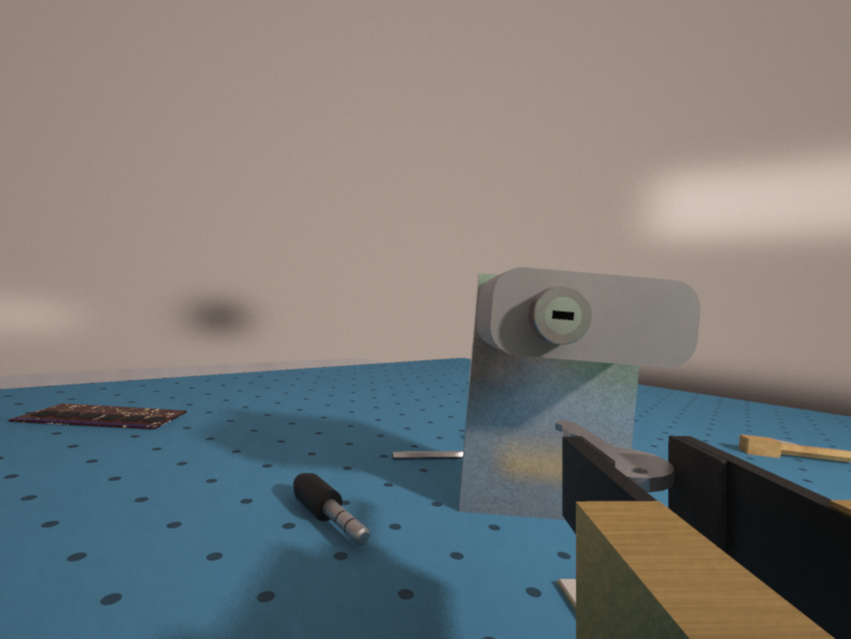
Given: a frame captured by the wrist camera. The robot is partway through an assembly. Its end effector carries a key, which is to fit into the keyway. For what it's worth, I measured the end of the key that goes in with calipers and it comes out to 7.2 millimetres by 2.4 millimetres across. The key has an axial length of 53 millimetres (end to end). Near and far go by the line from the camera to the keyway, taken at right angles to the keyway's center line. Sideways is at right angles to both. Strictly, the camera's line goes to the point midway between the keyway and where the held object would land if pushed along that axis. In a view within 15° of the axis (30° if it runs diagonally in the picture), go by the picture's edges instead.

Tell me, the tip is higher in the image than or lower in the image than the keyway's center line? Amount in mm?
35.7 mm lower

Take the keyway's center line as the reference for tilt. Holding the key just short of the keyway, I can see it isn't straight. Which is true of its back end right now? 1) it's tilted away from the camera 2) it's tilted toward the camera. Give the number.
1

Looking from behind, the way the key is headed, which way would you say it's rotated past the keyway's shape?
Counterclockwise.

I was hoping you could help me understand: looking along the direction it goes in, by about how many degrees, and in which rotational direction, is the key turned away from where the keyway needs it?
5° counterclockwise
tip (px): (561, 423)
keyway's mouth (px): (563, 315)
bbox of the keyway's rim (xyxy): [551, 310, 574, 320]
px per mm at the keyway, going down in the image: 2.8
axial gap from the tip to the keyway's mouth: 1.1 mm
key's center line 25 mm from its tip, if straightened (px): (588, 445)
